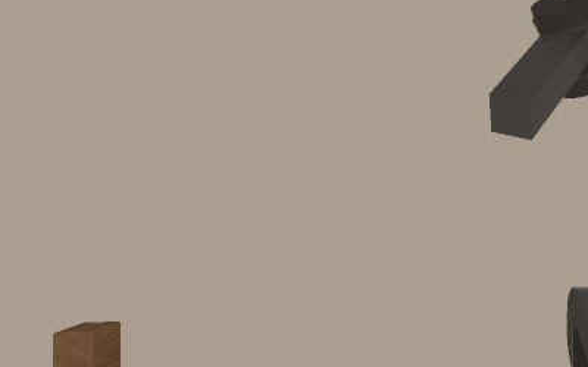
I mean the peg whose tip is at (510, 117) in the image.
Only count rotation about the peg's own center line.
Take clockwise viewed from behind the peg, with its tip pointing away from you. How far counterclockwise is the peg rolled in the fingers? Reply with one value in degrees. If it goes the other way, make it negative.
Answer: 15
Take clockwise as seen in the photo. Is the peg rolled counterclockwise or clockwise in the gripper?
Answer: Clockwise
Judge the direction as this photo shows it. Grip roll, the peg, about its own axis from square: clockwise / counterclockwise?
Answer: Clockwise
